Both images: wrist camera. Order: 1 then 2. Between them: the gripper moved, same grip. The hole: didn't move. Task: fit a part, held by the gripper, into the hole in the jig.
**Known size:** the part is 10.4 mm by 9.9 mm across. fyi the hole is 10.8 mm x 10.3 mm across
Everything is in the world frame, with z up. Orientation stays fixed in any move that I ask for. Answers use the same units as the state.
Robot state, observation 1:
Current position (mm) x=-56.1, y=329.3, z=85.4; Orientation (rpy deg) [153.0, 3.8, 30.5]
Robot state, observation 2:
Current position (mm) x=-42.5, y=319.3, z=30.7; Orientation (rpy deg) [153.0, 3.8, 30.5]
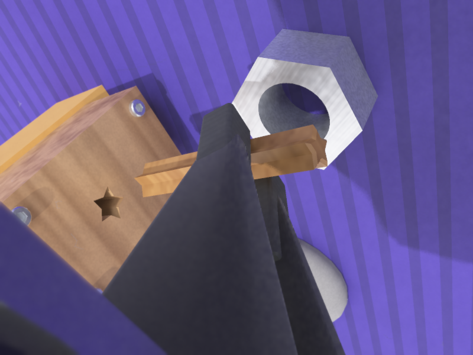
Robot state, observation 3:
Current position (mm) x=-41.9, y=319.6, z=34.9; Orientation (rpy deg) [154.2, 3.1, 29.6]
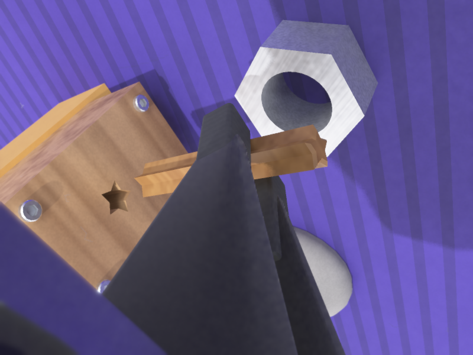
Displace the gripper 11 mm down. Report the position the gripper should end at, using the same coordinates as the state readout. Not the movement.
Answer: x=-41.9, y=319.6, z=23.9

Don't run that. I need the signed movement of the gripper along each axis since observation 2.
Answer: x=0.6, y=0.3, z=4.2

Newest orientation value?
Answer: [154.2, 3.1, 29.6]

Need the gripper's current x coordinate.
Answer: -41.9 mm
